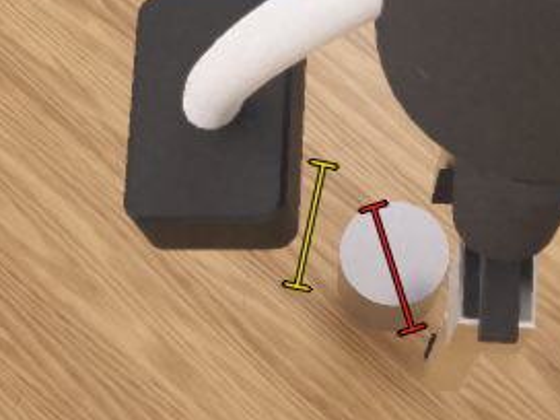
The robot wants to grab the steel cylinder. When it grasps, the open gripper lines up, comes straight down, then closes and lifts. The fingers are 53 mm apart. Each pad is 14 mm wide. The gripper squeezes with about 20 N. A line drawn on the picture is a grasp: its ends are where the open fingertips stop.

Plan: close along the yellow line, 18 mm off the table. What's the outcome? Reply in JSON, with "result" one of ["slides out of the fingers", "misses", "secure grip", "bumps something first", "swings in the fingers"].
{"result": "misses"}
